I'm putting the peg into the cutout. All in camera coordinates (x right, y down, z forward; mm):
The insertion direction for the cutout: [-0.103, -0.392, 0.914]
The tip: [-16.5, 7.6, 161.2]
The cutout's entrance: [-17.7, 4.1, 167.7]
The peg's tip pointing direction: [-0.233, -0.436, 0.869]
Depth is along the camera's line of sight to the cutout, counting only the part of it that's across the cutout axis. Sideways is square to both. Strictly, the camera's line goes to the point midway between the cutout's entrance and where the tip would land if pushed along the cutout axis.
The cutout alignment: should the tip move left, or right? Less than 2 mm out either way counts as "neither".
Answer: neither

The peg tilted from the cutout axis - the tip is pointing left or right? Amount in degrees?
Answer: left, 7.7 deg

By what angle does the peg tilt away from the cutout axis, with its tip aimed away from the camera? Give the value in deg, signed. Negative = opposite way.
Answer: -3.2
